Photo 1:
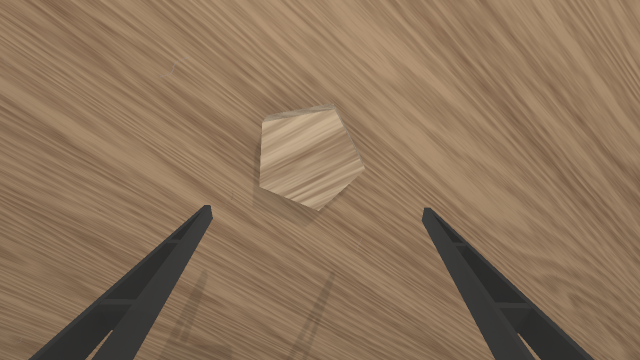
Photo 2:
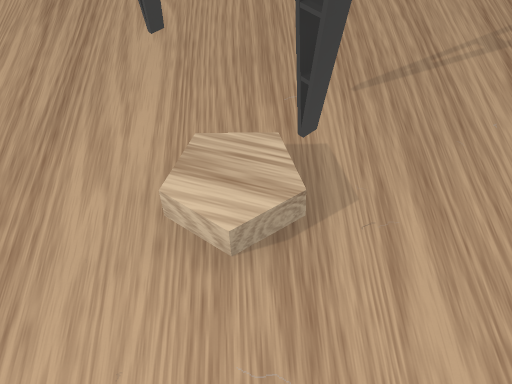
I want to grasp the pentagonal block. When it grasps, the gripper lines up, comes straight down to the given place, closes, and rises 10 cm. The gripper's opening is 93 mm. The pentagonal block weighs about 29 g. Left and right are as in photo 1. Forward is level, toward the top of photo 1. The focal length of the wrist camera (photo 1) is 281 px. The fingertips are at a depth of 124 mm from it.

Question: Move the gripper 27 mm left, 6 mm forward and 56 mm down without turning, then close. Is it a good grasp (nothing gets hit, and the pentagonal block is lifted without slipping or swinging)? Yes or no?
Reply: No
